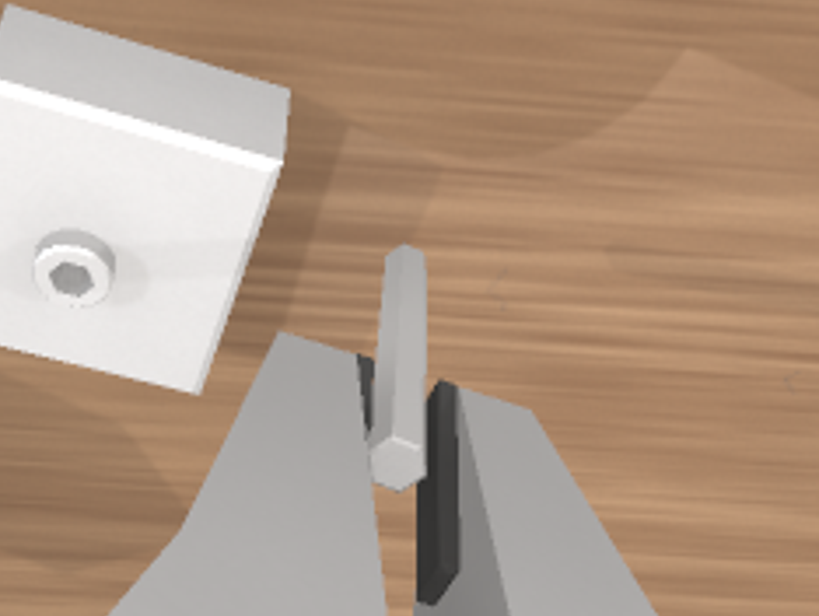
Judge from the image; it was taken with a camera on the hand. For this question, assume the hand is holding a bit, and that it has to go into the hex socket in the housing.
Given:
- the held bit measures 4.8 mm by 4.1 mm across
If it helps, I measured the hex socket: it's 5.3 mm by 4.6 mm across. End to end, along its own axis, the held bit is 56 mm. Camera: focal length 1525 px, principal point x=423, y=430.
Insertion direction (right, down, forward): [-0.01, -0.71, 0.71]
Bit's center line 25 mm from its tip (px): x=402, y=336
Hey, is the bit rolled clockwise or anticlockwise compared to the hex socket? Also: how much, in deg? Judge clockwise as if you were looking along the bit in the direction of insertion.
3° clockwise
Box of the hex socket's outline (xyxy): [48, 262, 93, 296]
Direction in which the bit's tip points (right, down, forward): [0.00, -0.37, 0.93]
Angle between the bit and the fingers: 23°
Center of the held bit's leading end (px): x=406, y=263
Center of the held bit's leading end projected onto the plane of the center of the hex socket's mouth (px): x=406, y=247
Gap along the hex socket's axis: 2.8 mm
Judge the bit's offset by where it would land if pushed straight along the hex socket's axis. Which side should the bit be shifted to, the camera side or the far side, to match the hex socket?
The far side, 10.9 mm.
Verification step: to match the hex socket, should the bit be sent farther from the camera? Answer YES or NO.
YES
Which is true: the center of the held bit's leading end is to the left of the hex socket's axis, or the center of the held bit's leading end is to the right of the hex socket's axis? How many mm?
36.1 mm right
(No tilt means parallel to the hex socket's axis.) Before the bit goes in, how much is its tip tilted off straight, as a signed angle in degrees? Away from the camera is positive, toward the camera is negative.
+23°
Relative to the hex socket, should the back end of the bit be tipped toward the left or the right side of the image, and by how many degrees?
Toward the right side, 5 degrees
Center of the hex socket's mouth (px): x=71, y=279
